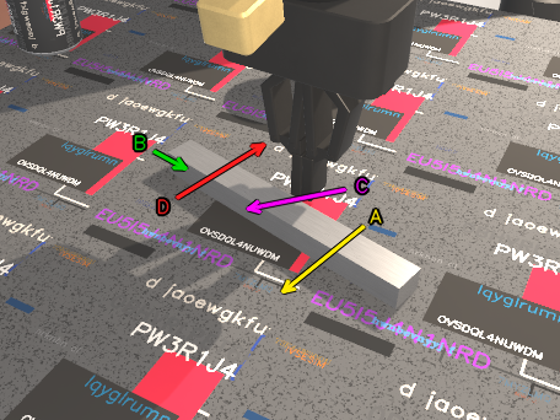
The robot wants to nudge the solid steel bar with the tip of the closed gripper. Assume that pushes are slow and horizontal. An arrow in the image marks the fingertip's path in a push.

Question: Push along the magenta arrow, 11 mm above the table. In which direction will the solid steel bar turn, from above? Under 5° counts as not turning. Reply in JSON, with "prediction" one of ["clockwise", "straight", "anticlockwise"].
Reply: {"prediction": "anticlockwise"}
